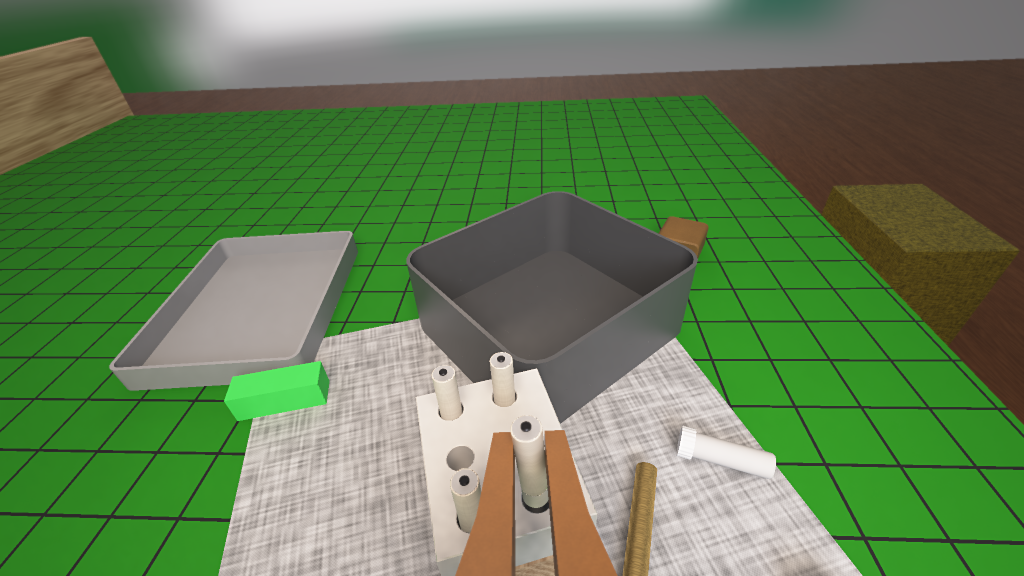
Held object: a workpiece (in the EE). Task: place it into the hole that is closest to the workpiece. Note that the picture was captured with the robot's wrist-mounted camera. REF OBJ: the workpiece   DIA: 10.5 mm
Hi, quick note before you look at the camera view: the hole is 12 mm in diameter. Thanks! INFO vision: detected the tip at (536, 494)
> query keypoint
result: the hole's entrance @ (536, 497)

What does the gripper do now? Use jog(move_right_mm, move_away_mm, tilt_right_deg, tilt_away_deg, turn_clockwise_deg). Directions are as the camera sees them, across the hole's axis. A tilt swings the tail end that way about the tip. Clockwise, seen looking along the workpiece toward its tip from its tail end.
jog(0.2, 2.6, 3, 1, 0)

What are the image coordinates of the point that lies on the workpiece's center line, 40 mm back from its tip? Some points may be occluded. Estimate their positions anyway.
(527, 434)

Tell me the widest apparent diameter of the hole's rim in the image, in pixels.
30 px

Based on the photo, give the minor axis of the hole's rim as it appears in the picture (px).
29 px

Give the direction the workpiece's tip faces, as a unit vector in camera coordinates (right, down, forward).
[0.11, 0.78, 0.62]

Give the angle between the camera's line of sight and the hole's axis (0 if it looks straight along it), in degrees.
27 degrees

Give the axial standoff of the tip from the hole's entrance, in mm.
7.4 mm

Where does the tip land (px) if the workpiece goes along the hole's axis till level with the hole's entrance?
(536, 504)
